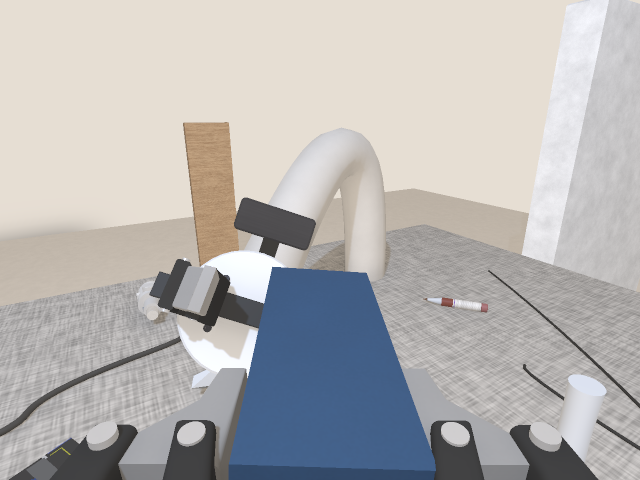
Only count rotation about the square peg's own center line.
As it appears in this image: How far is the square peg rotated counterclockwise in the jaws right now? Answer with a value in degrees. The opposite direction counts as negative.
-5

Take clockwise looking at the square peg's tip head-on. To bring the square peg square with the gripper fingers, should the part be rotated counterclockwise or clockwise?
clockwise
